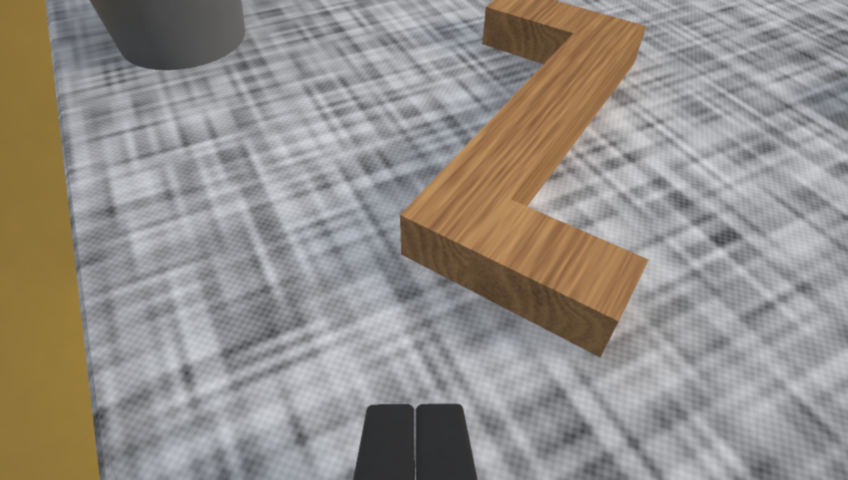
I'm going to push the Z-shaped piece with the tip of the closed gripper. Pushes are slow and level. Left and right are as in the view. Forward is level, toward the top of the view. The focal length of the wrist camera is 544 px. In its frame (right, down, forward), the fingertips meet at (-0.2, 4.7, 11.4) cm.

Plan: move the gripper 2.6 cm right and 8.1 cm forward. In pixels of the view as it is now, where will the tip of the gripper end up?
(501, 195)

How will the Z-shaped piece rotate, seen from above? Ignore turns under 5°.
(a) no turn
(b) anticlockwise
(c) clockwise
a

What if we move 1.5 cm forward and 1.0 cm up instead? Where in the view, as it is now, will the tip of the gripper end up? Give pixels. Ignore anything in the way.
(415, 375)

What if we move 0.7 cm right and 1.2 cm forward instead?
(447, 407)

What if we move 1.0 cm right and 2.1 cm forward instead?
(457, 372)
